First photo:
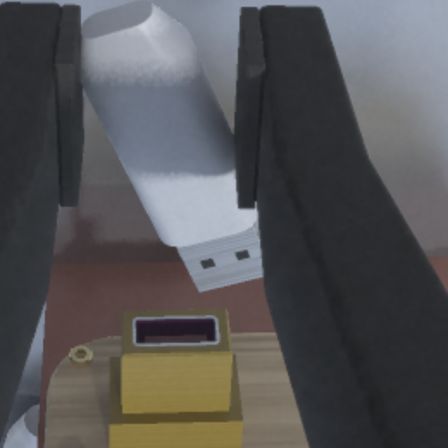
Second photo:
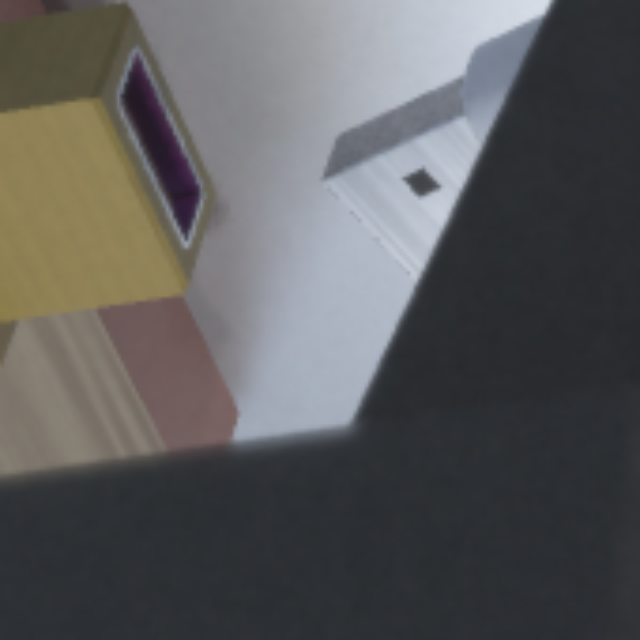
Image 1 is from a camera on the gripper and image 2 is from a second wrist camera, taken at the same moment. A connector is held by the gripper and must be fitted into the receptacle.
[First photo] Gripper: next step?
Swing the connector's rear end 20° right and 5° to the far side, pivoting on its tip. Turn it 2° counterclockwise, as seen from its rear end. Shift the connector 0.88 cm left and 0.10 cm to the near side. Then slide it straight in.

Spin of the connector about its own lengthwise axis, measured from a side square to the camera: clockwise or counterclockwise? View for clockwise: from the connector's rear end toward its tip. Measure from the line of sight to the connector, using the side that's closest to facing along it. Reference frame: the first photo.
clockwise
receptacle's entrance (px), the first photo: (175, 330)
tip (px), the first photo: (236, 272)
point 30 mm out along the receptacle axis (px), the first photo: (179, 181)
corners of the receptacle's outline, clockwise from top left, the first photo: (135, 319), (214, 318), (216, 342), (136, 344)
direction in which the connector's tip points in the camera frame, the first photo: [0.33, 0.78, 0.53]
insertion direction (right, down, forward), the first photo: [-0.01, 0.86, 0.52]
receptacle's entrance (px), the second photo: (161, 147)
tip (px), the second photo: (383, 218)
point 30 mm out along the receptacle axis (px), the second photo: (617, 75)
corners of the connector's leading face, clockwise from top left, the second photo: (335, 134), (445, 254), (431, 302), (318, 180)
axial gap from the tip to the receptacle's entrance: 1.20 cm
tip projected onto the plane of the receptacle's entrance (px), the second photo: (208, 245)
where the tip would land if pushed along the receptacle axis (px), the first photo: (232, 329)

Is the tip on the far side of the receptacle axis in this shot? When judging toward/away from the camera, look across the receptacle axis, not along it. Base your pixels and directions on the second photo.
yes

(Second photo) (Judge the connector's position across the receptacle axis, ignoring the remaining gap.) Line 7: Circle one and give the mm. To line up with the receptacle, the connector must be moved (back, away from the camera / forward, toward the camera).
Forward, toward the camera, 5.8 mm
